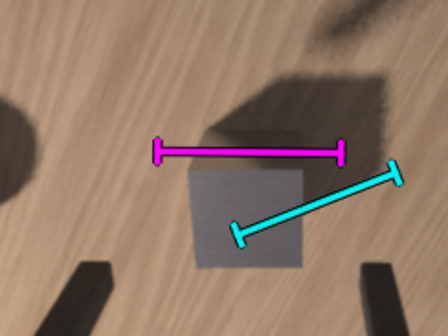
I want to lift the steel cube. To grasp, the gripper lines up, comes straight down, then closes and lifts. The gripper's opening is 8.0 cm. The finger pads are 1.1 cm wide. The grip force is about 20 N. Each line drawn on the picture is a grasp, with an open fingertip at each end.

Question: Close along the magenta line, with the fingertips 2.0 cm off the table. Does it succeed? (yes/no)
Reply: yes
